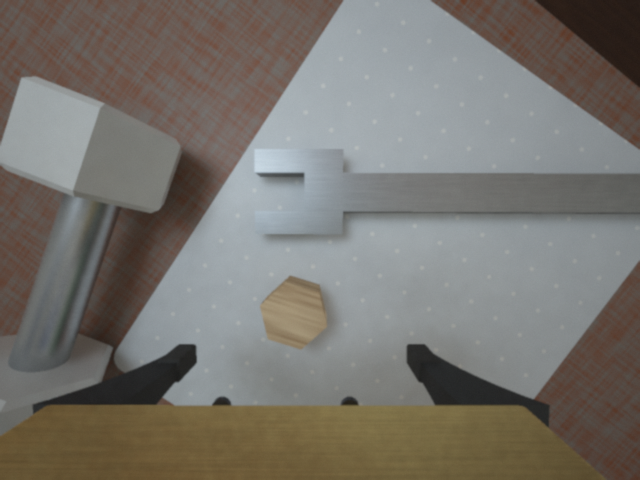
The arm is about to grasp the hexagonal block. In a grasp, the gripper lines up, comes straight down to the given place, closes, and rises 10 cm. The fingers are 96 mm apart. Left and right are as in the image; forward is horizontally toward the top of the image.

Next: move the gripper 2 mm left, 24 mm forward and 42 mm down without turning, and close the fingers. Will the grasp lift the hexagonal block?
No

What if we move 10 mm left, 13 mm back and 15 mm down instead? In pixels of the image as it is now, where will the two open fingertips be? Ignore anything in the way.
(192, 363) and (376, 363)

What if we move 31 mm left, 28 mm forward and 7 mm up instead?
(114, 297) and (339, 296)

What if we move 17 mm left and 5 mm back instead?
(161, 365) and (369, 365)

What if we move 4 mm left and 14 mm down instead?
(202, 340) and (389, 340)

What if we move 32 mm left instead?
(129, 353) and (337, 353)

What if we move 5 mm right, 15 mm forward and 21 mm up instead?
(180, 343) and (440, 343)
